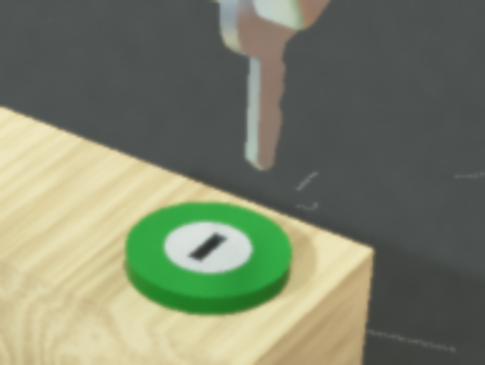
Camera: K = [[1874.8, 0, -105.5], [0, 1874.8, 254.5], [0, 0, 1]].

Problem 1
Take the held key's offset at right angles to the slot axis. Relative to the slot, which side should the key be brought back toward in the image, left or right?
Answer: Left
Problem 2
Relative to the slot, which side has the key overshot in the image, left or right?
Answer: Right
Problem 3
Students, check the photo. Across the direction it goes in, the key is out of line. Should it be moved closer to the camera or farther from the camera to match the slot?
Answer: Closer
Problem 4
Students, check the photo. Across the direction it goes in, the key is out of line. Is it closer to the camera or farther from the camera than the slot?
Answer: Farther
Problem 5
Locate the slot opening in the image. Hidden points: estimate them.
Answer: [207, 247]
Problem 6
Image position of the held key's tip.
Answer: [264, 166]
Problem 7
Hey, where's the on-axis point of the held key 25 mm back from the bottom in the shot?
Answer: [270, 26]
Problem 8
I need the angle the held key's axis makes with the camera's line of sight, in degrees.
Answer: 57 deg
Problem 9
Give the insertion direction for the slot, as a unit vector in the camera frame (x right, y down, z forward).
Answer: [0.06, 0.81, 0.58]
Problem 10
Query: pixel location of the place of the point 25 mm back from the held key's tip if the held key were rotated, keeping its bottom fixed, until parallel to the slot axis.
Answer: [273, 27]
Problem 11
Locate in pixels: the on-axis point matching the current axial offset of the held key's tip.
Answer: [209, 205]
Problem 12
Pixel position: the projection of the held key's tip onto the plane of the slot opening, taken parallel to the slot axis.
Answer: [261, 208]
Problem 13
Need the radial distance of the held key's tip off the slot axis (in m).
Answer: 0.0141 m
